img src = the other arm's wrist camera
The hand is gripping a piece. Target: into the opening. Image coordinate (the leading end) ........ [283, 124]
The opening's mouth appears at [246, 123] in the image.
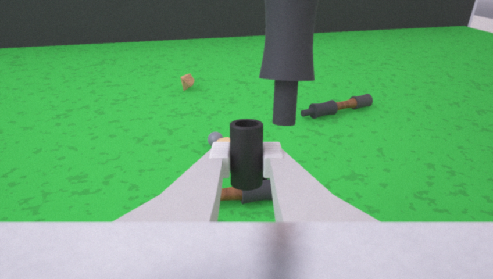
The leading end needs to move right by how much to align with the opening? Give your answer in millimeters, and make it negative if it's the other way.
-12.7

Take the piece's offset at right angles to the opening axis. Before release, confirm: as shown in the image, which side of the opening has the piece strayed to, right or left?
Right

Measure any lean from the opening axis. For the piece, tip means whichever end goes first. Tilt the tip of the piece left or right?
Right

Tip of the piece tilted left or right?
Left

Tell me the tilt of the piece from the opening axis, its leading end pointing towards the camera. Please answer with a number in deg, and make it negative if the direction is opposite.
7

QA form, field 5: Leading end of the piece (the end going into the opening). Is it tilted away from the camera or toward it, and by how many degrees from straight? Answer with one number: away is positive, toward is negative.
-7°

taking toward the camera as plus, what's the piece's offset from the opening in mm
+12.6 mm

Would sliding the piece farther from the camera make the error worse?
No

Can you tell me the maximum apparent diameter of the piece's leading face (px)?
23

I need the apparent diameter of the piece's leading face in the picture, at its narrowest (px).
4

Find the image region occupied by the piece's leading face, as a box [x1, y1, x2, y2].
[272, 121, 295, 126]

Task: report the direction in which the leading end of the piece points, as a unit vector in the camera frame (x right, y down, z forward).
[-0.04, 0.97, 0.23]

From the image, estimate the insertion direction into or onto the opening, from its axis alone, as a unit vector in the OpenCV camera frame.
[0.00, 0.94, 0.34]

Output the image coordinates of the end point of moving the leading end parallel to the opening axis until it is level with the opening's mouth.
[283, 135]
